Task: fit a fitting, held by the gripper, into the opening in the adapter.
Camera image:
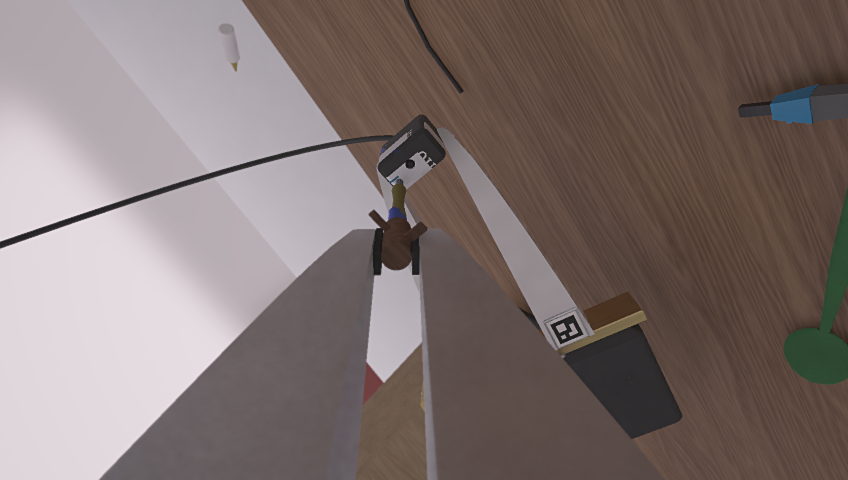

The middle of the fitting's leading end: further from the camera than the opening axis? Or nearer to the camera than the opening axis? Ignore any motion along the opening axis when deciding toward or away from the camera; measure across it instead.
Further

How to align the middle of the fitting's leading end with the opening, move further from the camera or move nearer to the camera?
Nearer

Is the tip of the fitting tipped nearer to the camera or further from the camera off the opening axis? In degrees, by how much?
0 degrees
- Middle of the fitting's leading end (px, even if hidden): [399, 182]
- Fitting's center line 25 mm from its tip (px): [398, 202]
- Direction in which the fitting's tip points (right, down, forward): [-0.03, -0.42, 0.91]
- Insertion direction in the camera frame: [-0.01, -0.42, 0.91]
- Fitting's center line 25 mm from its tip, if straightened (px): [397, 202]
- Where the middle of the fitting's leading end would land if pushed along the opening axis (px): [399, 182]
